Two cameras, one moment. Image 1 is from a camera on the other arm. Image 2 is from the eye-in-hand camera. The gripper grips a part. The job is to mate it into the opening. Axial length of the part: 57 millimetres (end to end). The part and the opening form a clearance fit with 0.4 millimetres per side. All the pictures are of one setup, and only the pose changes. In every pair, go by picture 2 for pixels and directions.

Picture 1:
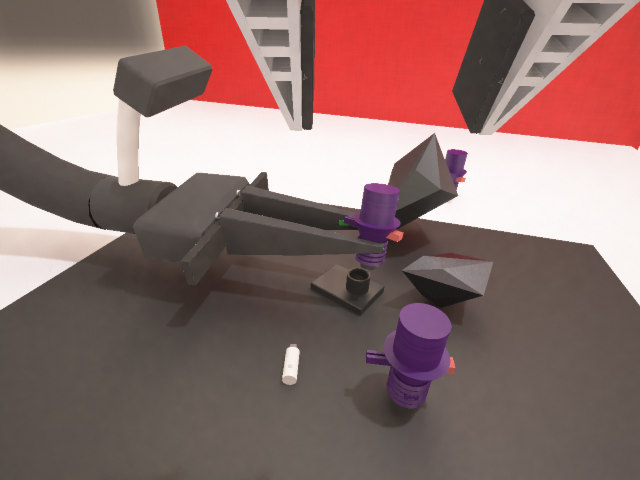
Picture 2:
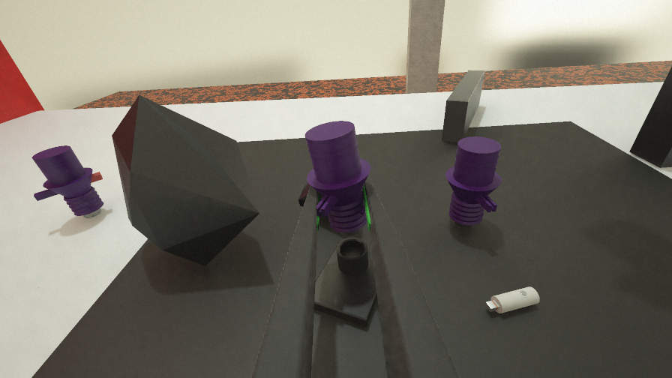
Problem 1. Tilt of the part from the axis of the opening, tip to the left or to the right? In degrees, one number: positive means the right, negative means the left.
6

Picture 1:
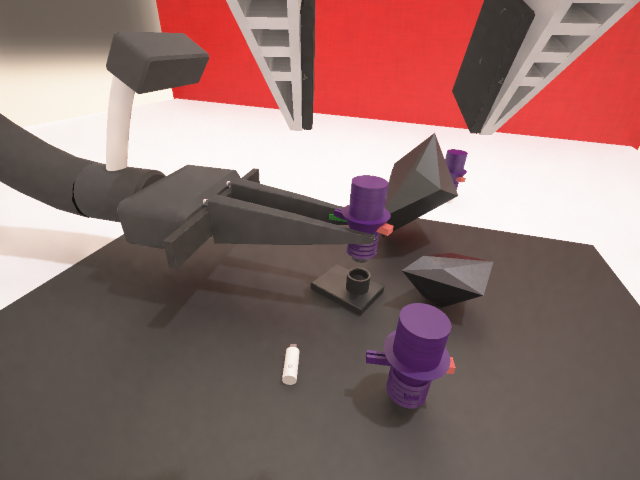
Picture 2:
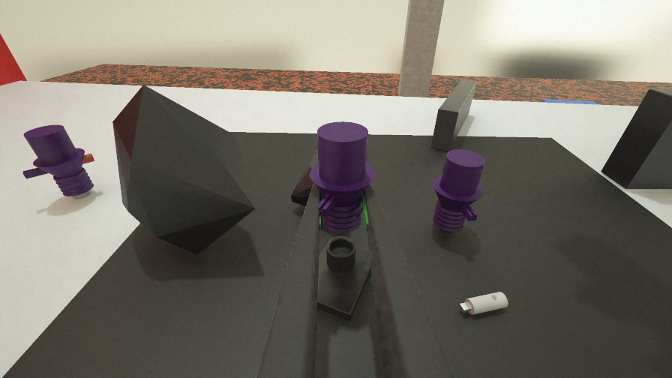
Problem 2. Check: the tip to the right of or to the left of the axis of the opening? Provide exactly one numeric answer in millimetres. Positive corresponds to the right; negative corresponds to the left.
0.1
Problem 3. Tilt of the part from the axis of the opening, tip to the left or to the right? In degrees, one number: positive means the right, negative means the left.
0

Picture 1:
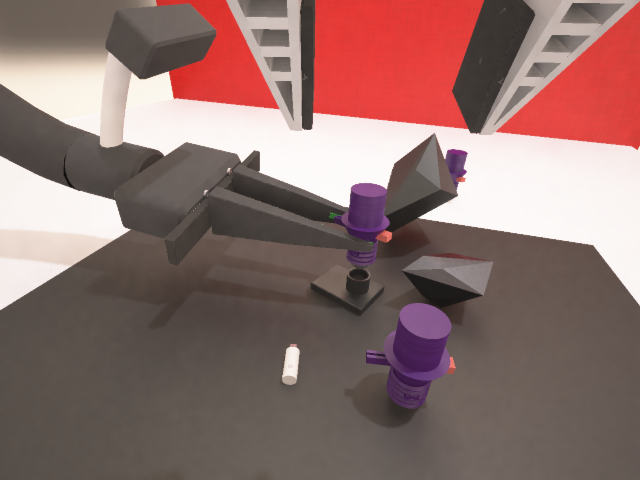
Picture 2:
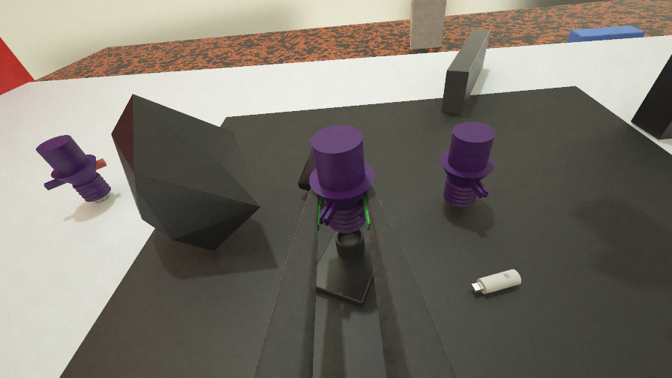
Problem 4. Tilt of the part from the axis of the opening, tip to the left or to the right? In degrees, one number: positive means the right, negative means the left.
0
